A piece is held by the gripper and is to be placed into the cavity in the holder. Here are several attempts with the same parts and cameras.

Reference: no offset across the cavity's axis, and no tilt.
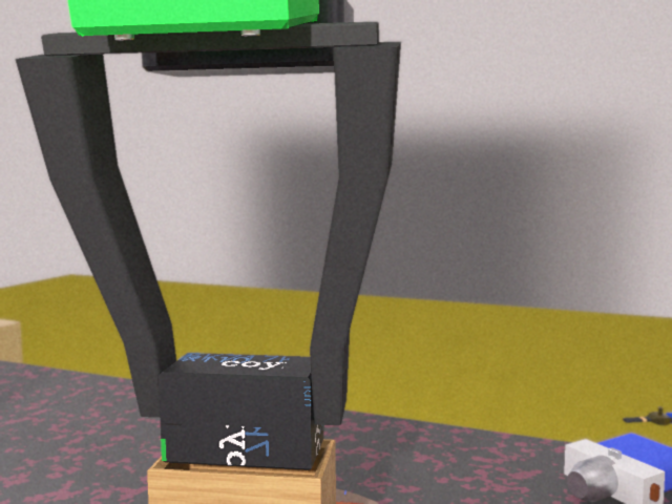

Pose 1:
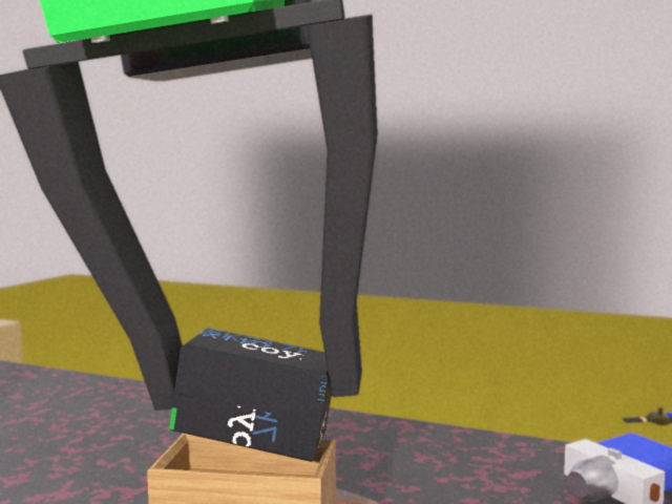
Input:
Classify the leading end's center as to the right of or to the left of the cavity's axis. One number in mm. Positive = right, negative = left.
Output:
2

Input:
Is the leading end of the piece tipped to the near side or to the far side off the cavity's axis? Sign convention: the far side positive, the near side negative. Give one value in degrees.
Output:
2

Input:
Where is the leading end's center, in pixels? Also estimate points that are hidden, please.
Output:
(250, 433)

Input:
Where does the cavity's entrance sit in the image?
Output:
(246, 453)

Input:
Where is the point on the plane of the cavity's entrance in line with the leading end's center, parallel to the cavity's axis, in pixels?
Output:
(250, 445)

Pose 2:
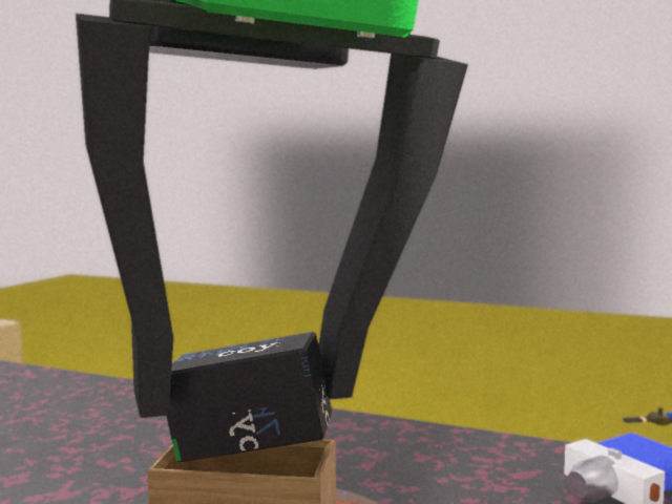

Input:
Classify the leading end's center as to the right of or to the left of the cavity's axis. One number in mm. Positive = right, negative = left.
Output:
4

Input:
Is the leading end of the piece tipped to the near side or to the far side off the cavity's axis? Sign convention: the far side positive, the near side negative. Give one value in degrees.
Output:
-3

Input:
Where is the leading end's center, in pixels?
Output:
(258, 437)

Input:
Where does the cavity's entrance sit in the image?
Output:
(246, 453)

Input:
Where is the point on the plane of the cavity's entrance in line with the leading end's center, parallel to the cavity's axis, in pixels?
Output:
(258, 451)

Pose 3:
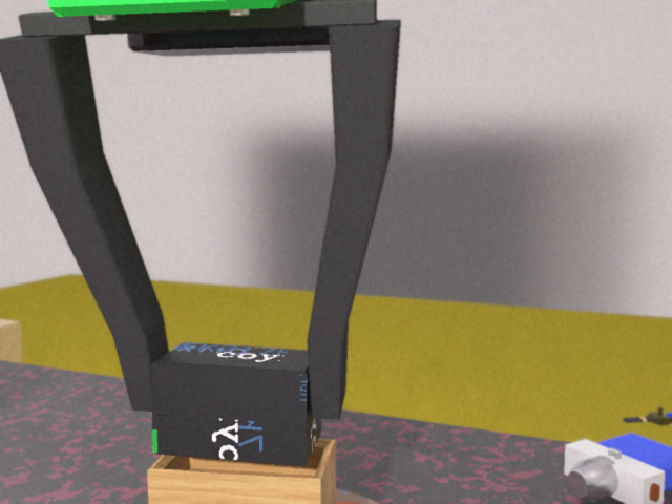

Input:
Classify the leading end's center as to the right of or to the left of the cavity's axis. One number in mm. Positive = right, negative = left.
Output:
-2

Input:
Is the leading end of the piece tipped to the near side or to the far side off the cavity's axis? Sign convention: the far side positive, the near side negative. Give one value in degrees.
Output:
0

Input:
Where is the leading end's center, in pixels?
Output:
(239, 445)

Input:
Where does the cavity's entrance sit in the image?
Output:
(246, 453)

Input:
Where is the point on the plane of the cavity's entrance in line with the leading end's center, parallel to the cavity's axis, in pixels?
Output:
(240, 461)

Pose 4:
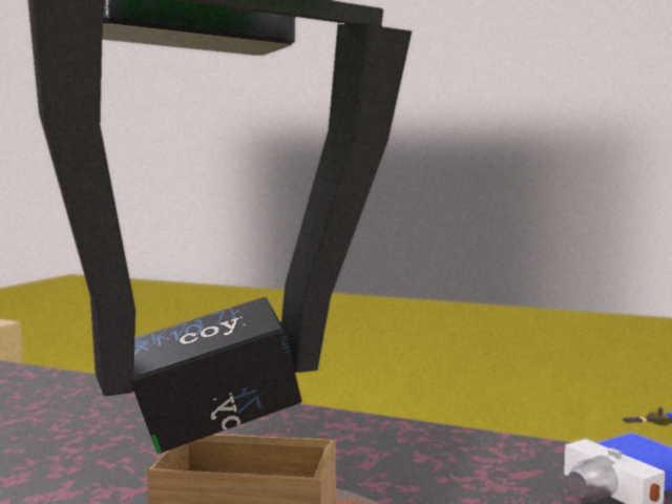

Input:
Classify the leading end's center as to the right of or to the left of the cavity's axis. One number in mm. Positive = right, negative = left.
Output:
-7

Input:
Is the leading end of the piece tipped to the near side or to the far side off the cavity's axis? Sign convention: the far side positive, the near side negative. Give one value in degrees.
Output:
17

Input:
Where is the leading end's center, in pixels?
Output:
(225, 408)

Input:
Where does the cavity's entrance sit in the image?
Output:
(246, 453)

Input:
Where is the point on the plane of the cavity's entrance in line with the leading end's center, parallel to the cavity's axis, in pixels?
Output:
(226, 447)
